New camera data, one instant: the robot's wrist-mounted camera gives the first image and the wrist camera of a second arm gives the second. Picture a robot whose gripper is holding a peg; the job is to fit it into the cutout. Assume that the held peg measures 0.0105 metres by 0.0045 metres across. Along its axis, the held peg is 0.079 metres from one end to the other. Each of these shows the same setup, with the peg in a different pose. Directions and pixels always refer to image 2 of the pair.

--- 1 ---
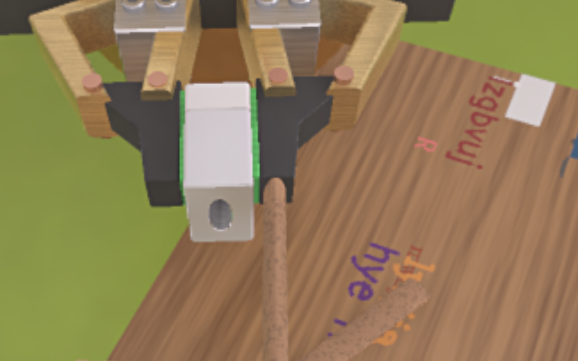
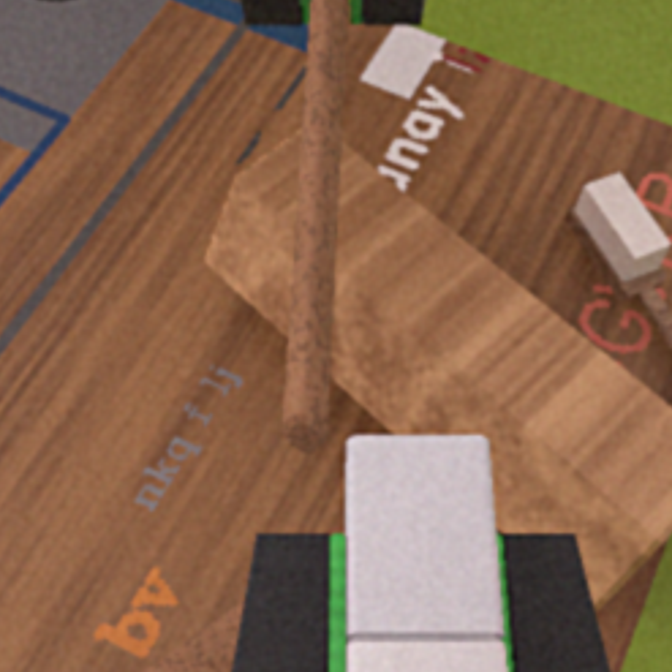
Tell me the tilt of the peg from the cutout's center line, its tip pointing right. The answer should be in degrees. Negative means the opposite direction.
-2
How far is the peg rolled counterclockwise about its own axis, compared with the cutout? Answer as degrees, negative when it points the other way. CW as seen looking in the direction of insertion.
-3
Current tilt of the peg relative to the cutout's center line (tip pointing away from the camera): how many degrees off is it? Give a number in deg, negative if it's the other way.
6

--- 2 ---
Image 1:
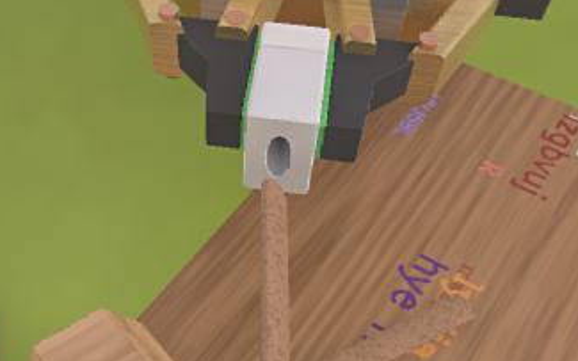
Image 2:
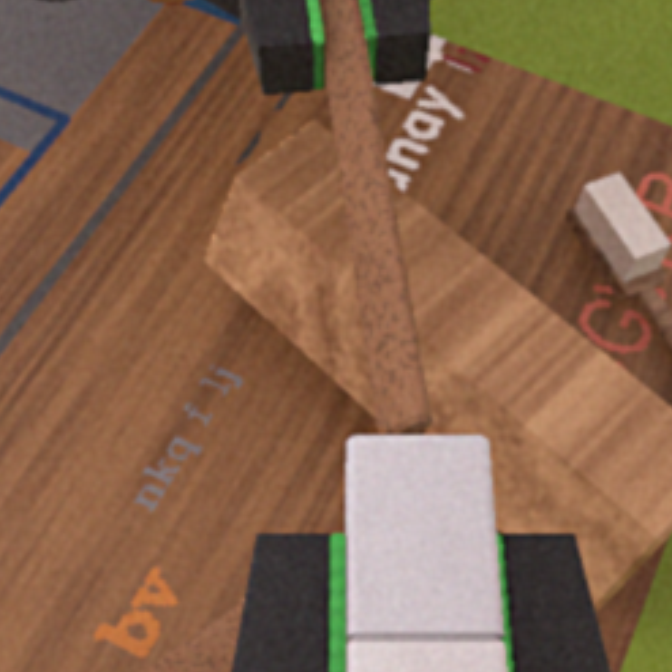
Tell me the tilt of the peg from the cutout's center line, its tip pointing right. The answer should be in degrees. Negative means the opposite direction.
7
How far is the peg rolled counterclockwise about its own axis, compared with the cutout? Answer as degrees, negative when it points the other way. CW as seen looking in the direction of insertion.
21
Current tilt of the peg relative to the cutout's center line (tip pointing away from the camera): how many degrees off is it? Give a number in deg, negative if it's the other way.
2

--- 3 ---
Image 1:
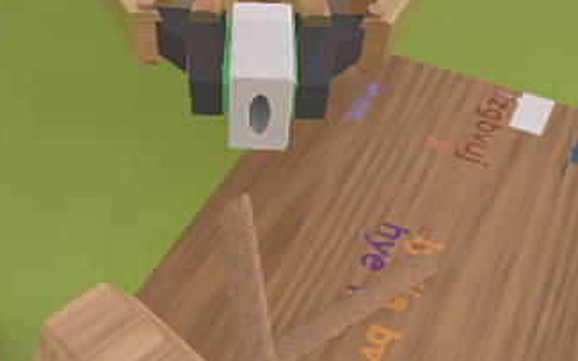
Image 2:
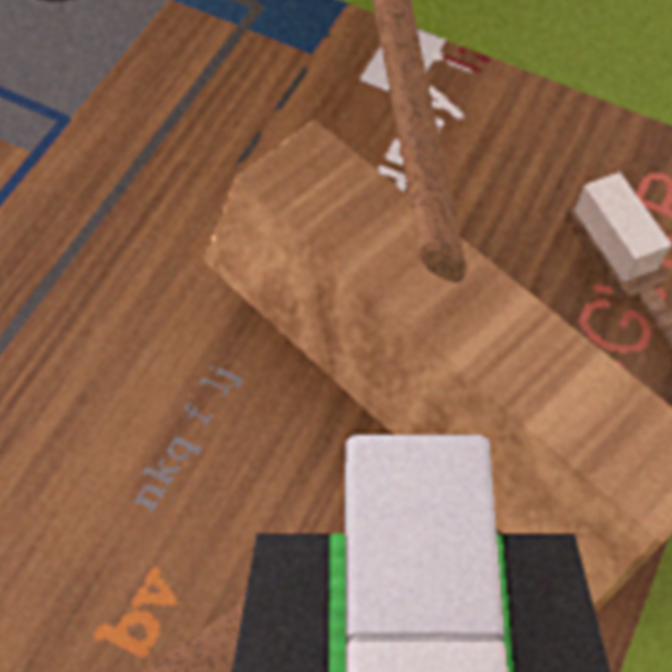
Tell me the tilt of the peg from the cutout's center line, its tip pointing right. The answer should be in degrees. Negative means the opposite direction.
7
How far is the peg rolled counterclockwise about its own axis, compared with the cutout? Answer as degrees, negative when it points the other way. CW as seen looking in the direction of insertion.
-29
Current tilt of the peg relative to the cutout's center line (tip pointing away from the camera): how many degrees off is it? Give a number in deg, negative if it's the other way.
4
